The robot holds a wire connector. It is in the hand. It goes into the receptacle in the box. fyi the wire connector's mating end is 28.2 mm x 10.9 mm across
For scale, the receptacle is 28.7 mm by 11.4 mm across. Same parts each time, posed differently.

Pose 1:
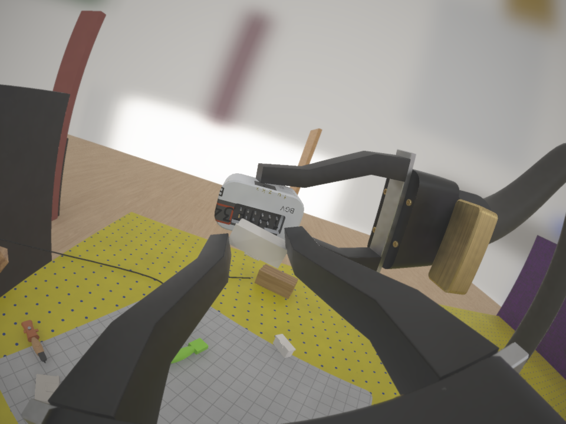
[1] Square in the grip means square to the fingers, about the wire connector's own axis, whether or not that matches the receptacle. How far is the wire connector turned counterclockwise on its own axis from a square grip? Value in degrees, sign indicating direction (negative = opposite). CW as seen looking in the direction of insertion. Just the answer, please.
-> -32

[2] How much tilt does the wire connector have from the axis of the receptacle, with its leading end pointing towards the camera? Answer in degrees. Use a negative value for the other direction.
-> -3

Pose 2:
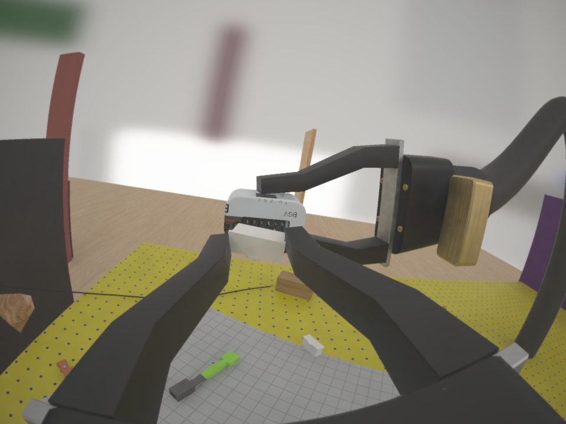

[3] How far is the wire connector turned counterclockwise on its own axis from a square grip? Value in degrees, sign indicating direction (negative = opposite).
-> -13

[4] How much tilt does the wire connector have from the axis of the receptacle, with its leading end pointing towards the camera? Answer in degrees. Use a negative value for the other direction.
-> +1

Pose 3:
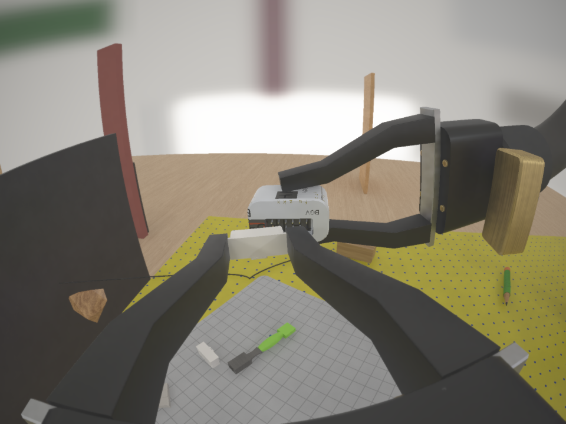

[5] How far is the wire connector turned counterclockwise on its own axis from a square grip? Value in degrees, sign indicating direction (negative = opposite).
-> 0

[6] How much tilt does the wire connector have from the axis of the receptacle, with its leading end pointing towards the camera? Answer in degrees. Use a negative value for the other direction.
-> -14

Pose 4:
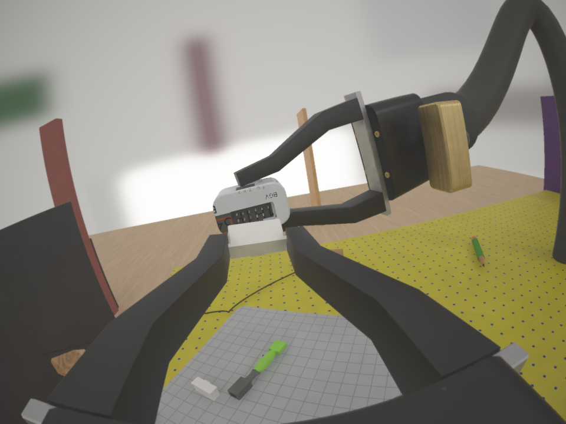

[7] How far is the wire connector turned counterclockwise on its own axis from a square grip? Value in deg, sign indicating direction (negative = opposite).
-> -1

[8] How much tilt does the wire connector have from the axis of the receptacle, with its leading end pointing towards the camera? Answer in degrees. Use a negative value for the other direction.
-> +34

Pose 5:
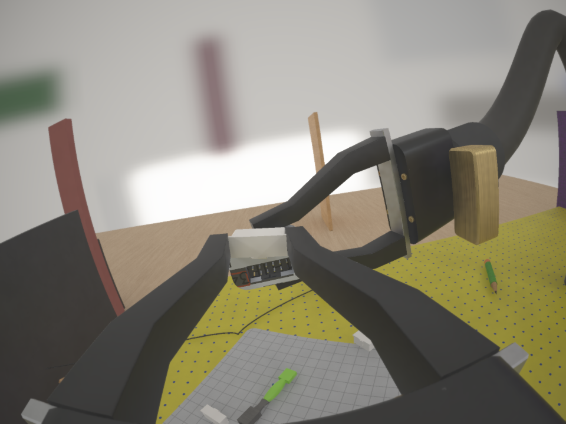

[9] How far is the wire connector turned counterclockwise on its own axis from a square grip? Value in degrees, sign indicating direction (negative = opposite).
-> 0

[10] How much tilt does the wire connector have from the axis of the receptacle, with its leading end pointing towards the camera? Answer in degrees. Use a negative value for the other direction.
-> -1
